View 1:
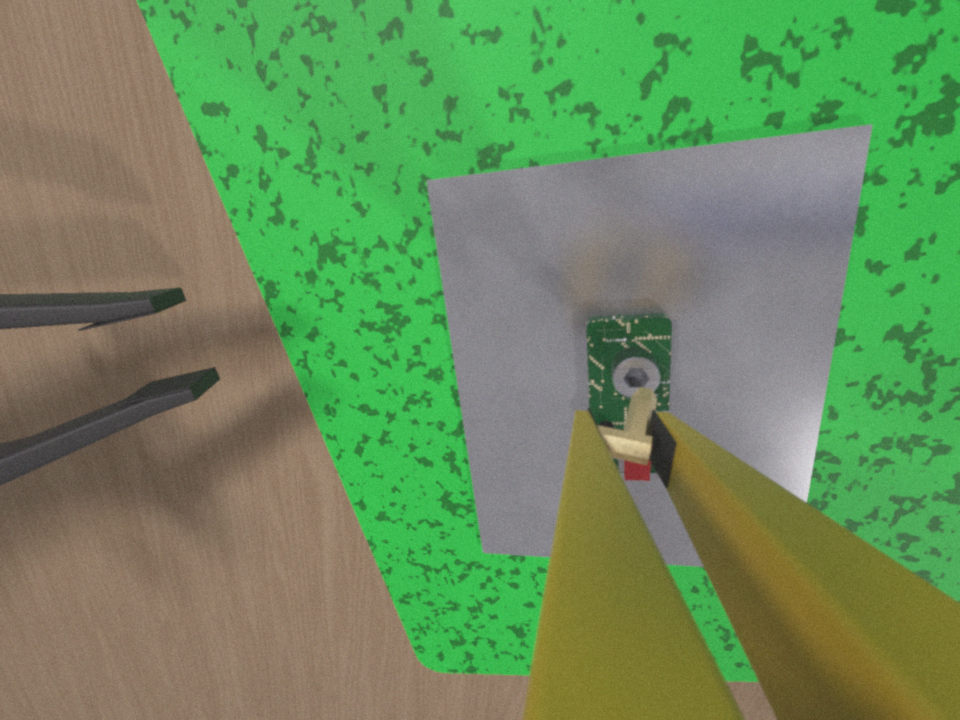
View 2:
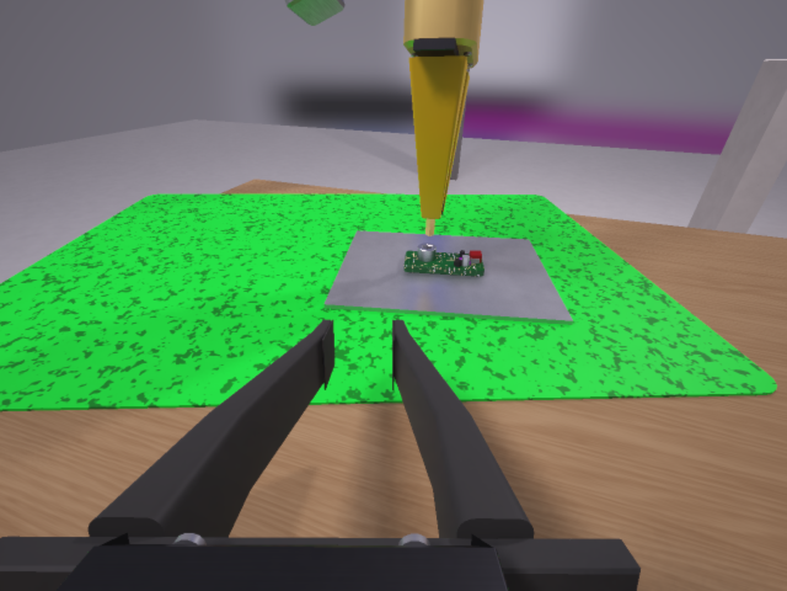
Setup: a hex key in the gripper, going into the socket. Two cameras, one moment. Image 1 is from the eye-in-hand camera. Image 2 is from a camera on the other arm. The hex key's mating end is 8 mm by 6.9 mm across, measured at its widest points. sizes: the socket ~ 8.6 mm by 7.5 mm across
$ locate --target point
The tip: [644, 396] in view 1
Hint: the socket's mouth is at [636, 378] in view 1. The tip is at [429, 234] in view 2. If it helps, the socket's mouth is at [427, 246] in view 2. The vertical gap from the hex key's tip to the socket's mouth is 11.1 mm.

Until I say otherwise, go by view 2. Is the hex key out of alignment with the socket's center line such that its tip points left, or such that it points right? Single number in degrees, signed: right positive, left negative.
0
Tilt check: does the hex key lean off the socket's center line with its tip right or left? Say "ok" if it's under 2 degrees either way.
ok
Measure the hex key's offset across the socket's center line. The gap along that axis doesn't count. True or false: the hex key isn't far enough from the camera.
False
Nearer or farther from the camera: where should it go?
nearer
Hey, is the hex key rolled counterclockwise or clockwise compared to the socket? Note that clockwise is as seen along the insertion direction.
clockwise
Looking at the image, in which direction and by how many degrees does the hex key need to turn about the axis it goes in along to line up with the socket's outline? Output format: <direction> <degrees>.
counterclockwise 8
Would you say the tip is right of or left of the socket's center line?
right
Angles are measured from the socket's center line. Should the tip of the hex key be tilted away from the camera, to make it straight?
No
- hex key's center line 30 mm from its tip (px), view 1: [635, 445]
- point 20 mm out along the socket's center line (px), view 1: [642, 405]
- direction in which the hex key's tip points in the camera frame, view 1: [0.38, -0.39, 0.84]
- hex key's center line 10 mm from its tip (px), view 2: [430, 224]
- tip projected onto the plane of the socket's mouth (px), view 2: [428, 246]
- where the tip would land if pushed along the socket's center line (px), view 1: [640, 382]
